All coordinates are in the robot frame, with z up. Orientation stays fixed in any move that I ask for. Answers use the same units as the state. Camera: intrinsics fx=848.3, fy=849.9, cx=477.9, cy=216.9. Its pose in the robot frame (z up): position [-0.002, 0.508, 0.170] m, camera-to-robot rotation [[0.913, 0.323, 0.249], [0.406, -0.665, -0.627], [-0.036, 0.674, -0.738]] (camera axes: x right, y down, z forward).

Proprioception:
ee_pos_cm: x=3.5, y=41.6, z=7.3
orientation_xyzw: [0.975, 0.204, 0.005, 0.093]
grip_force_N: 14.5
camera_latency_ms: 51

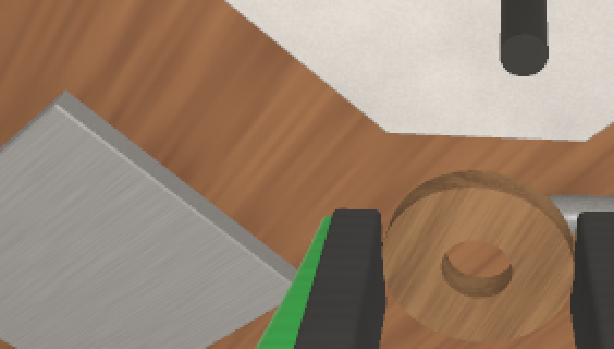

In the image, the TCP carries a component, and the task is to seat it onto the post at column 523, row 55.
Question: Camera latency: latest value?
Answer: 51 ms
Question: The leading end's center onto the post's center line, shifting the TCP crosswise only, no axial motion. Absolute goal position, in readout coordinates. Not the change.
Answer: x=3.2, y=44.0, z=7.3
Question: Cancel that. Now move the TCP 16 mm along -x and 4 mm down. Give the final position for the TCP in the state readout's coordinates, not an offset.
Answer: x=1.9, y=41.6, z=6.9
